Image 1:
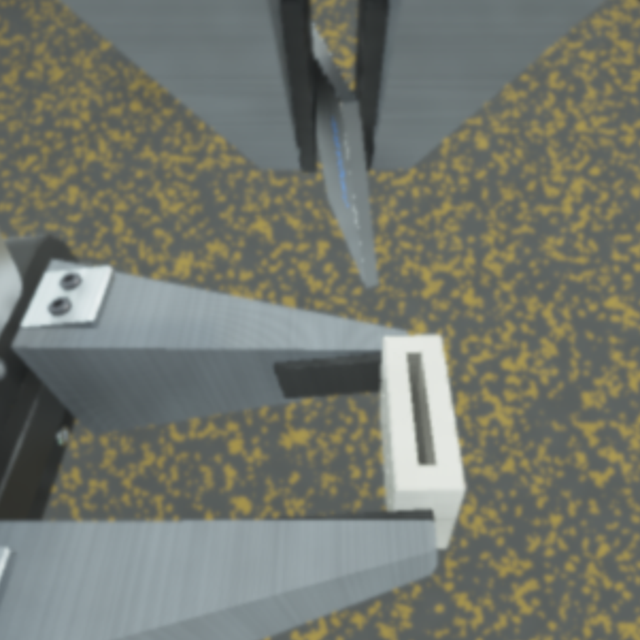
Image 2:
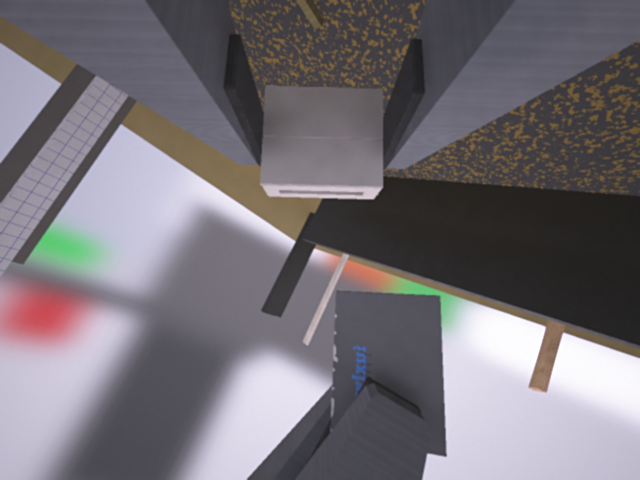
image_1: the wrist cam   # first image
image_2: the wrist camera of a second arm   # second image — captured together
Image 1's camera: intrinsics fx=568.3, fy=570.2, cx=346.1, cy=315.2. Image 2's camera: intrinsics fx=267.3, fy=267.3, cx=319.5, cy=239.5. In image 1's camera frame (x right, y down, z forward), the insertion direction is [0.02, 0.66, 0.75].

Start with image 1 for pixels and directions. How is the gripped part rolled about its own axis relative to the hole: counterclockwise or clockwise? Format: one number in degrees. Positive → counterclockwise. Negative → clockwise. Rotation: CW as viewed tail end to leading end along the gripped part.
15
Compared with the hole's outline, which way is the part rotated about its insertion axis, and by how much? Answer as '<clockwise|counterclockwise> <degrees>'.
counterclockwise 15
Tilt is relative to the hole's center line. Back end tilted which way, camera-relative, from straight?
Toward the camera.
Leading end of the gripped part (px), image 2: (385, 292)
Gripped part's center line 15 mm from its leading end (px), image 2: (385, 359)
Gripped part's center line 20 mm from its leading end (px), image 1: (336, 138)
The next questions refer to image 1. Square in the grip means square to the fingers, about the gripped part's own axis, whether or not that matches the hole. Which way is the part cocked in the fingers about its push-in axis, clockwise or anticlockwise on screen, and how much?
anticlockwise, 15°
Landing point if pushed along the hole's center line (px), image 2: (385, 180)
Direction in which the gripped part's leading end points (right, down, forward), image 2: [0.05, -0.98, 0.20]
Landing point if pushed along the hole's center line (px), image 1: (353, 340)
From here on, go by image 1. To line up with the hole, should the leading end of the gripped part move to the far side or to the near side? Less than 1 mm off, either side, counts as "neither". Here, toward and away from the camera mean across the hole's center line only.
Near side
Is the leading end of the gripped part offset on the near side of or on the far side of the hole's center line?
Far side
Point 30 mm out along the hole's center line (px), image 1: (434, 297)
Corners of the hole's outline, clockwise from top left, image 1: (405, 351), (422, 351), (437, 465), (417, 466)
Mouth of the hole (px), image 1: (420, 404)
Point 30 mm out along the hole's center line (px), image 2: (318, 294)
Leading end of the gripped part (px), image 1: (351, 239)
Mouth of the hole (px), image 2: (321, 192)
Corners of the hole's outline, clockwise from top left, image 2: (278, 189), (364, 192), (363, 195), (279, 193)
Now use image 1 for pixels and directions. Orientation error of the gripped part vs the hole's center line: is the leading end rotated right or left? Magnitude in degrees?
Right, 5 degrees
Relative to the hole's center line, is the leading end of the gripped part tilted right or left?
Right
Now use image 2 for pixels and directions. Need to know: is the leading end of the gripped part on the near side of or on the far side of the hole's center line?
Near side
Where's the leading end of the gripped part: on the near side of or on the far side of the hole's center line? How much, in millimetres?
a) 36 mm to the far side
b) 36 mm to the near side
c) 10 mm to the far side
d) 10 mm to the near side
d
